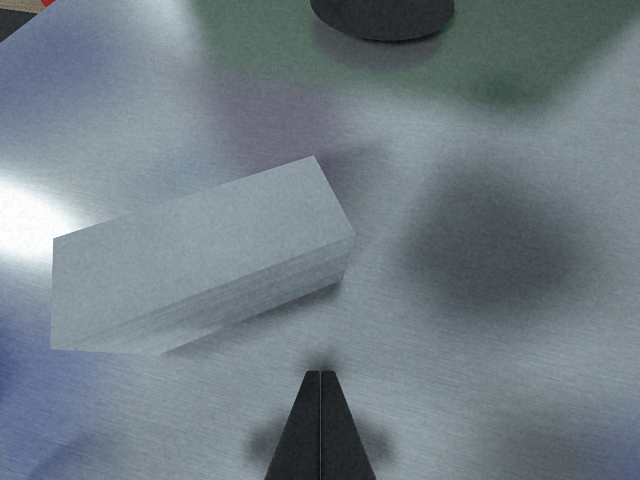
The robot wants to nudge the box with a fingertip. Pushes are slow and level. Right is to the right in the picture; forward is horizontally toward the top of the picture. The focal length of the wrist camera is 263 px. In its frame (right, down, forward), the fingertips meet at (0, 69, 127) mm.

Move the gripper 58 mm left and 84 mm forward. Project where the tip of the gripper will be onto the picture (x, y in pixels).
(227, 227)

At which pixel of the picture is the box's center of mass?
(229, 263)

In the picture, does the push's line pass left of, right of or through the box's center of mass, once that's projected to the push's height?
Right of it

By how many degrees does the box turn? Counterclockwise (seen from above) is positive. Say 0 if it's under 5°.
26
